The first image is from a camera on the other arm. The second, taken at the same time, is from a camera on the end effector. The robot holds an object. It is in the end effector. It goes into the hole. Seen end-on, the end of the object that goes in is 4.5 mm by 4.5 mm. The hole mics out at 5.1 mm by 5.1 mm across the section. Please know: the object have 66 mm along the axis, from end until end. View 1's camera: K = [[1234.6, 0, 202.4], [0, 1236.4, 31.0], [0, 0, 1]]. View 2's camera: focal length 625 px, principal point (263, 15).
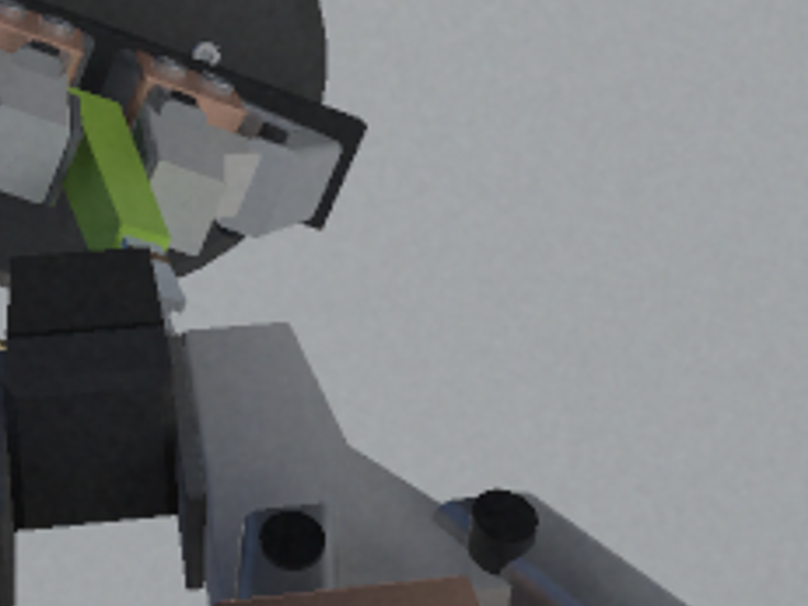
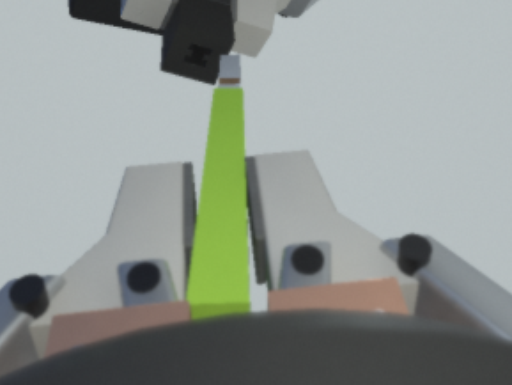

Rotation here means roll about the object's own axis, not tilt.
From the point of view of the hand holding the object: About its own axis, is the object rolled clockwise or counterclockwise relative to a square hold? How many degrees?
0°
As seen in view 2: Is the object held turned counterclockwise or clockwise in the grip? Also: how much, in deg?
0°
